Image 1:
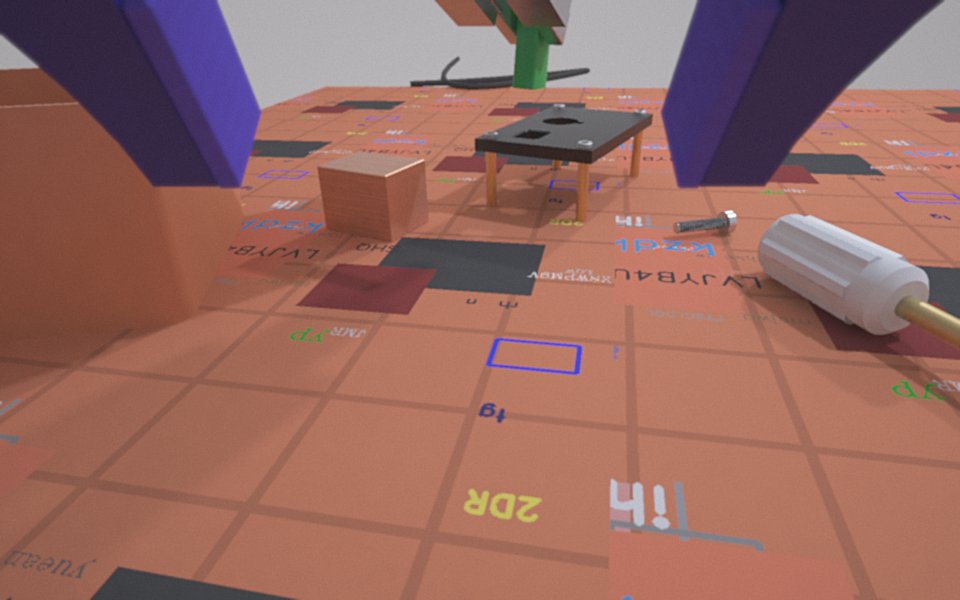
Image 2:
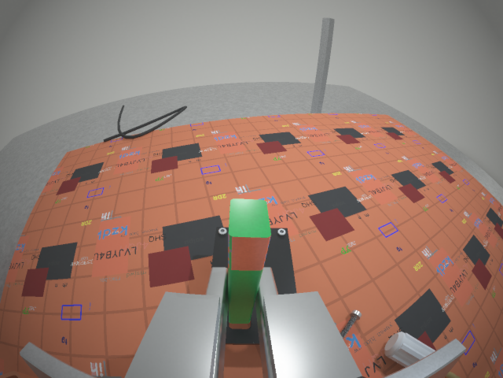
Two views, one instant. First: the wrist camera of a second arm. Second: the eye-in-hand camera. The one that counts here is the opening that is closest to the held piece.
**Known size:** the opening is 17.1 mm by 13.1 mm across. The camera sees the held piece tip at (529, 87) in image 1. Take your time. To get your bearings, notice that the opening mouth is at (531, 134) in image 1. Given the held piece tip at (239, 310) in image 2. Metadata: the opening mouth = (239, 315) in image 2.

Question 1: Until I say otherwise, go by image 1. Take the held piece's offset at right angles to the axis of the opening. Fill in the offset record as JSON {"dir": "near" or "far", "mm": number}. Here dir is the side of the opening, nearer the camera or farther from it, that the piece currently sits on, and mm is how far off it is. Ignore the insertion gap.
{"dir": "near", "mm": 2.8}

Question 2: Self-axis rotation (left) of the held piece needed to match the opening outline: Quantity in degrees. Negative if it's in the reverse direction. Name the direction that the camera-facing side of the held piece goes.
1

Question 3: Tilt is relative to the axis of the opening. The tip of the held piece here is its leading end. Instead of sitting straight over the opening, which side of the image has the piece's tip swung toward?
Left

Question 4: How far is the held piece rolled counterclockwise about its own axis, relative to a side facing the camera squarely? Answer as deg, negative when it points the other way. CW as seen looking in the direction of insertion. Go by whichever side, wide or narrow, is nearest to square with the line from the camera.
-24

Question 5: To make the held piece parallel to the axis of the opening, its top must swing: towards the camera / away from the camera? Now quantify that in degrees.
towards, 2 deg
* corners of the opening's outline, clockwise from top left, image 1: (510, 136), (527, 129), (551, 131), (536, 139)
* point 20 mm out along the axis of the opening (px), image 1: (532, 89)
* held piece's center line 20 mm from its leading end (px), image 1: (533, 39)
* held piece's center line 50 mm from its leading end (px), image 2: (244, 257)
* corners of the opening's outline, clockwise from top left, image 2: (229, 302), (250, 303), (250, 328), (228, 328)
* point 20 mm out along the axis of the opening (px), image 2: (239, 305)
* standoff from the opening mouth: 21.2 mm
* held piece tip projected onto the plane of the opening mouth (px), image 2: (239, 320)
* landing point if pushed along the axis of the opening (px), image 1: (528, 135)
